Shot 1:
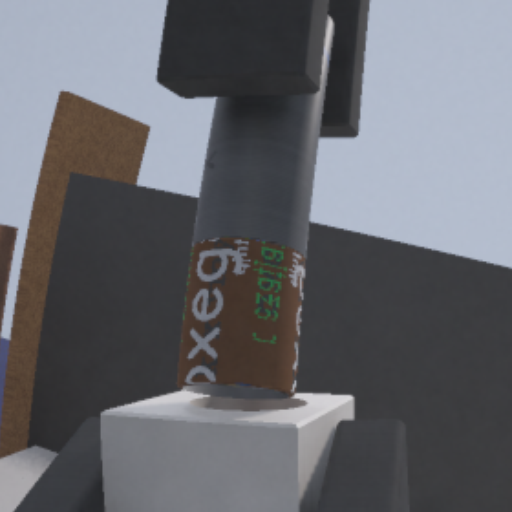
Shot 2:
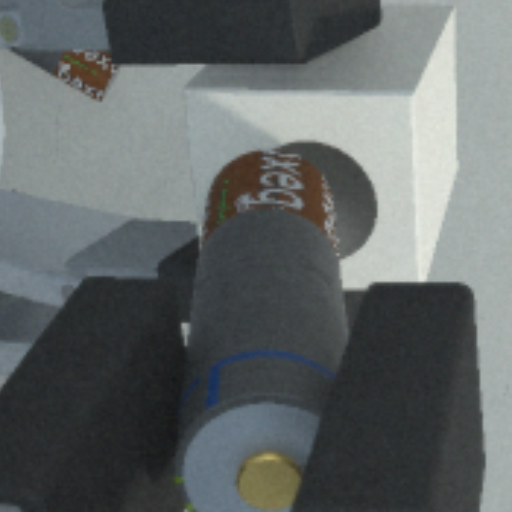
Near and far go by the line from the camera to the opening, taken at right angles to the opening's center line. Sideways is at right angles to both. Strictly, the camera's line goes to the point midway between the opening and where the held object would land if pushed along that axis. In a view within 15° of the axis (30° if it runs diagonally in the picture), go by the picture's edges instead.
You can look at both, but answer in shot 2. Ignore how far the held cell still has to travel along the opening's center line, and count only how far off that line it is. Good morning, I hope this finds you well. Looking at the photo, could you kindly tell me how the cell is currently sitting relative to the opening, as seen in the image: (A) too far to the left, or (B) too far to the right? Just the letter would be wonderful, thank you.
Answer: A
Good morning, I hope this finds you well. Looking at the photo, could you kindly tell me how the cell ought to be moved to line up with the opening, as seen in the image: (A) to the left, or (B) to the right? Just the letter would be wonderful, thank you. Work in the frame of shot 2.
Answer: B
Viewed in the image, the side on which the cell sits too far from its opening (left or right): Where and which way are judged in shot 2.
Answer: Left
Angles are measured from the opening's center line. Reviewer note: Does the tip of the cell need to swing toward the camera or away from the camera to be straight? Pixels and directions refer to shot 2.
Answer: The tip needs to swing 8° toward the camera.
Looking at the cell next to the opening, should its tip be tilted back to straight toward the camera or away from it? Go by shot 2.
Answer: Its tip should be tilted back toward the camera.
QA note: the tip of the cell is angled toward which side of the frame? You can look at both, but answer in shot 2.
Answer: Left
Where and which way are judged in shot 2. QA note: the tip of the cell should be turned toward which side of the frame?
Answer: Right
